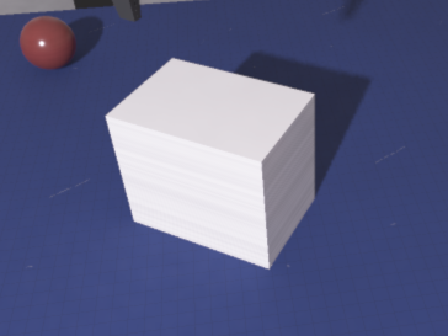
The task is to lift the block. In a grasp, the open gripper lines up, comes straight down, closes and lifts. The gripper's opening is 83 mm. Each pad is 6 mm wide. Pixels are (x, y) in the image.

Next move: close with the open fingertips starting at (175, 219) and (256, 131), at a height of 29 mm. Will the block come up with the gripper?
Yes
